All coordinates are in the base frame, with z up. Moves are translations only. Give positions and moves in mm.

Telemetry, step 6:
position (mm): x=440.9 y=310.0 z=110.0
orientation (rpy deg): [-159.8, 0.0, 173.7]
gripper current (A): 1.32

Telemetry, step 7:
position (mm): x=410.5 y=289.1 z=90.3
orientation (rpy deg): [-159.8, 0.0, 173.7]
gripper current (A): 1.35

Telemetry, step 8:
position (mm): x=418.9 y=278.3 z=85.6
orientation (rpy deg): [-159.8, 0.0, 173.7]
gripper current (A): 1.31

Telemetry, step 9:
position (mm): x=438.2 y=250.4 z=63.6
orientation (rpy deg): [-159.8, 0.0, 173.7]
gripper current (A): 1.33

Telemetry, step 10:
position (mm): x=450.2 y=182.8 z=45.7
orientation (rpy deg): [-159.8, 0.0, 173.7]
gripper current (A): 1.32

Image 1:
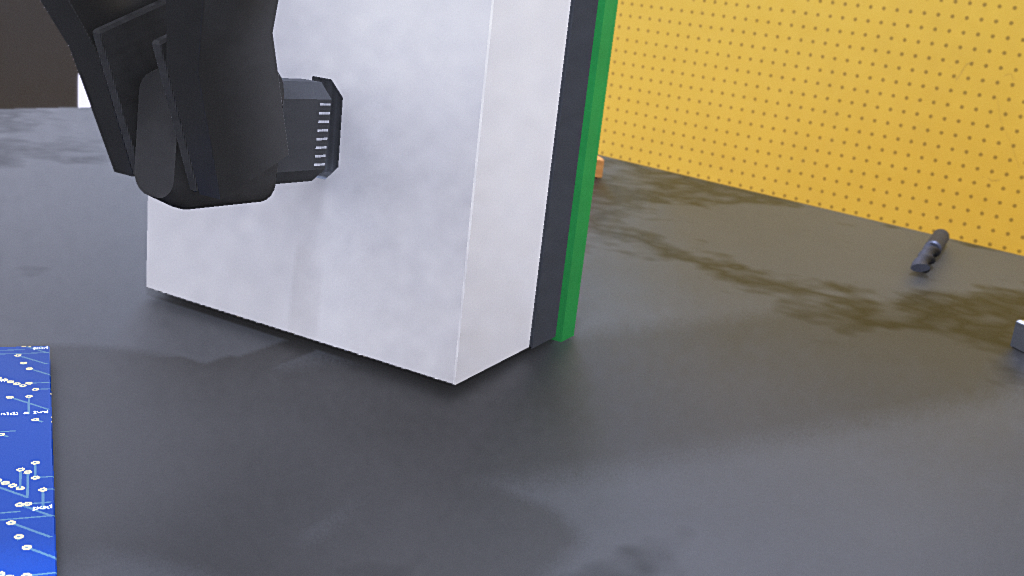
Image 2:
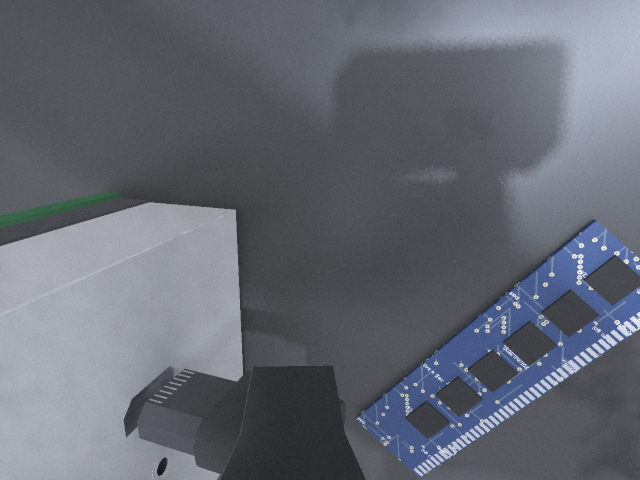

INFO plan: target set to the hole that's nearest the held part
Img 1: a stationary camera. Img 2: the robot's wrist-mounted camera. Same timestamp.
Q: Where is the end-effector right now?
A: x=450.2 y=182.8 z=45.7
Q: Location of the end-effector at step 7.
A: x=410.5 y=289.1 z=90.3
